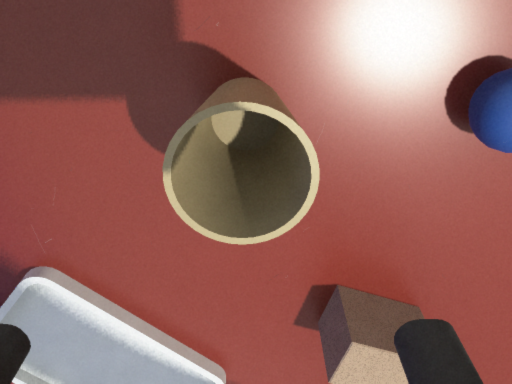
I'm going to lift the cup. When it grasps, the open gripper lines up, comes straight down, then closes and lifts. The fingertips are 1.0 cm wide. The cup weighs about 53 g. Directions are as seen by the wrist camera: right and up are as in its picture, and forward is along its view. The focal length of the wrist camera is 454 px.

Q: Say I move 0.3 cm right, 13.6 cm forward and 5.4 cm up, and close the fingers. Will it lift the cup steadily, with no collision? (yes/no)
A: yes
